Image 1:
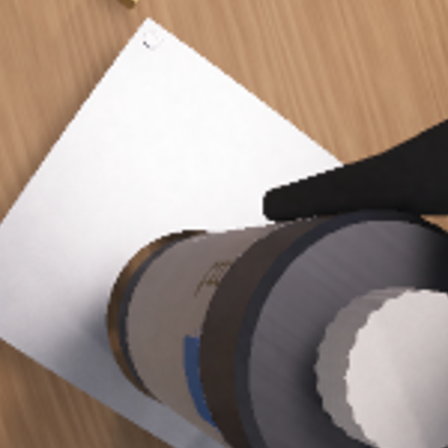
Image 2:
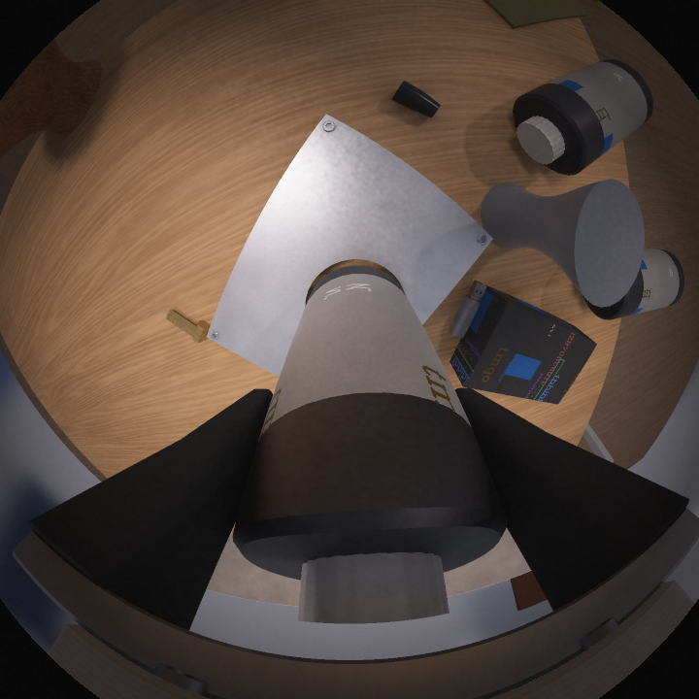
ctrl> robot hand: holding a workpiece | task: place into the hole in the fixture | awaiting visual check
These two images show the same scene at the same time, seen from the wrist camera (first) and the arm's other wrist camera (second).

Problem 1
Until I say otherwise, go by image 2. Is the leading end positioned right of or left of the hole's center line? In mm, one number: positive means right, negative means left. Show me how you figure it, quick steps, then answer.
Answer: Leading end at (357, 314), hole at (356, 309)
Gap along the axis ≈ 7.9 mm
Pushed straight in, it lands at (357, 308)
Its miss has a component of 1.2 px right
Scale that way ≈ 1.76 px/mm
Offset = 1.2 / 1.76 = 0.7 mm
=> +0.7
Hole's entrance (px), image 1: (195, 320)
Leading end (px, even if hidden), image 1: (203, 323)
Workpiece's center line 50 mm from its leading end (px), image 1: (255, 336)
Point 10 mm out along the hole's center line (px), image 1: (204, 322)
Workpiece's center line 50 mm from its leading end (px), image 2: (361, 367)
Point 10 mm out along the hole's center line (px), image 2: (356, 316)
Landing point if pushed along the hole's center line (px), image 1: (197, 322)
